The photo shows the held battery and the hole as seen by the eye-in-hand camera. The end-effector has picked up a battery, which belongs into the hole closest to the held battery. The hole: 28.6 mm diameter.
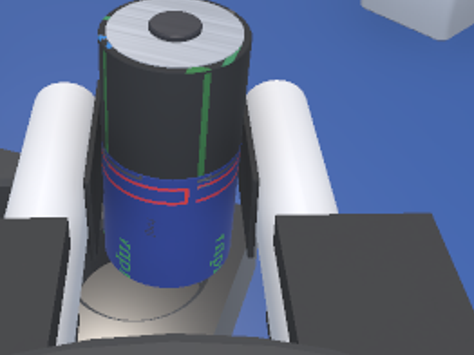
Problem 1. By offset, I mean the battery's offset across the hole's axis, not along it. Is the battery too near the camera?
Yes

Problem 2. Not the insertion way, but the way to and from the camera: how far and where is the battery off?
1 mm too close to the camera

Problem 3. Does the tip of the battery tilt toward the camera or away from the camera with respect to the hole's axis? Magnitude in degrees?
0°

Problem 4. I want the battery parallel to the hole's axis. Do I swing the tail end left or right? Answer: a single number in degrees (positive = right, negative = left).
-2

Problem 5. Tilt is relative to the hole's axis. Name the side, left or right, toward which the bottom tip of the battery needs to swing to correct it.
right
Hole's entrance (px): (137, 261)
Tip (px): (167, 240)
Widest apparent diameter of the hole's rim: 134 px
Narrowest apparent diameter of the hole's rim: 100 px
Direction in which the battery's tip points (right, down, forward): [-0.03, 0.81, 0.58]
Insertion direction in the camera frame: [0.00, 0.81, 0.59]
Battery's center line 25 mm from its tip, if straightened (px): (166, 146)
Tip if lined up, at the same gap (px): (136, 238)
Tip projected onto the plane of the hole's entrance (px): (167, 264)
